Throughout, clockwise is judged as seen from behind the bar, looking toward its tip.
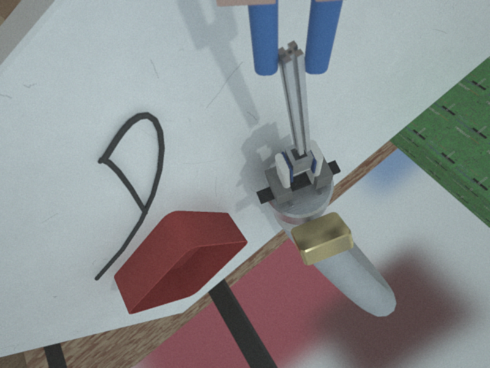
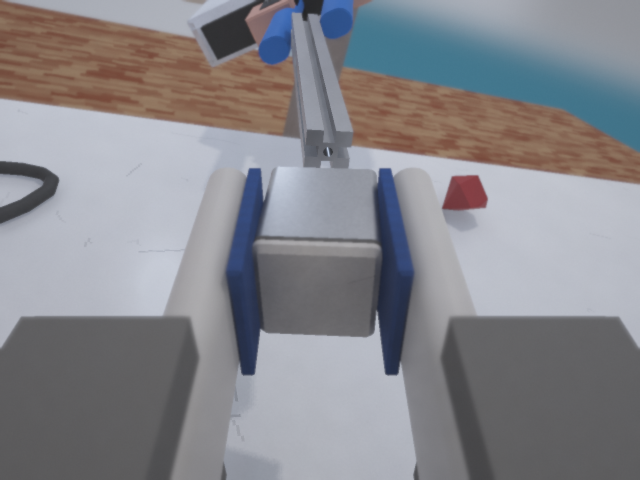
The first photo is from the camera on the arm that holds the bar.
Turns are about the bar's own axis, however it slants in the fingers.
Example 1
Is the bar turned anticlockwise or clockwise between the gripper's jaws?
anticlockwise

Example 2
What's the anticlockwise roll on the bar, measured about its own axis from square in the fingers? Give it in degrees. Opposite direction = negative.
28

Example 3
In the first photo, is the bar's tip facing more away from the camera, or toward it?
away
